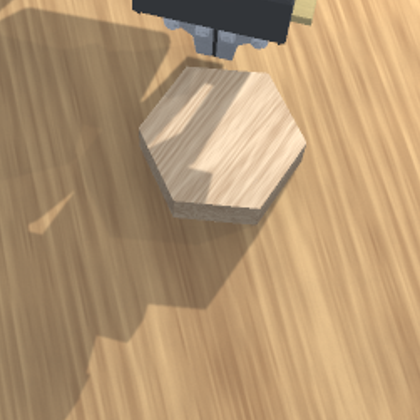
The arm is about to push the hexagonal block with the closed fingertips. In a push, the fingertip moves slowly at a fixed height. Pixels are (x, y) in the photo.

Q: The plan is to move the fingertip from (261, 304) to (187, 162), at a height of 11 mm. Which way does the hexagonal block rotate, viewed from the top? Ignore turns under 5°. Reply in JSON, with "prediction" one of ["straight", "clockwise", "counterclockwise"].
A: {"prediction": "clockwise"}
